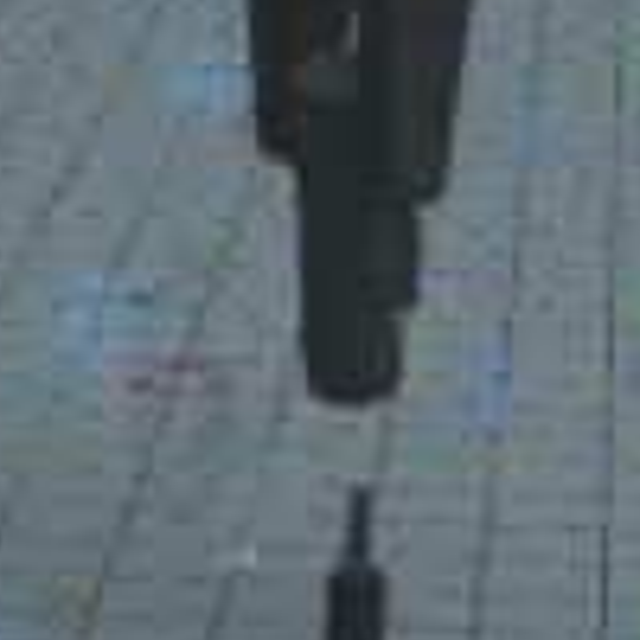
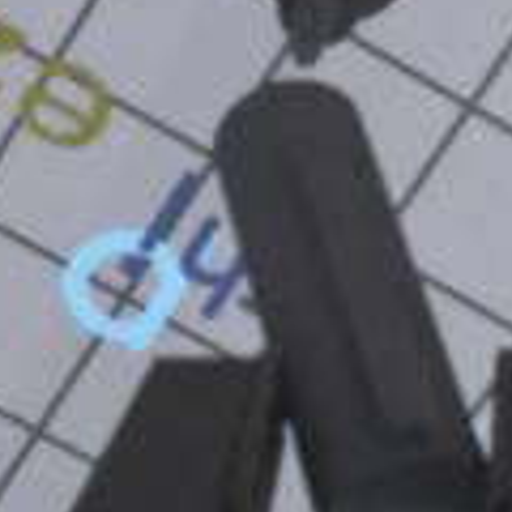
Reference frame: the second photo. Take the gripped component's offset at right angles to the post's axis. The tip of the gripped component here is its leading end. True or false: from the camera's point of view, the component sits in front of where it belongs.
False
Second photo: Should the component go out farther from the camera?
No
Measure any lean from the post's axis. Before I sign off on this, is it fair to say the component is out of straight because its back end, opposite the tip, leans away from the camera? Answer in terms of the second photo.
Yes
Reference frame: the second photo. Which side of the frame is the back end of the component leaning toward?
Right
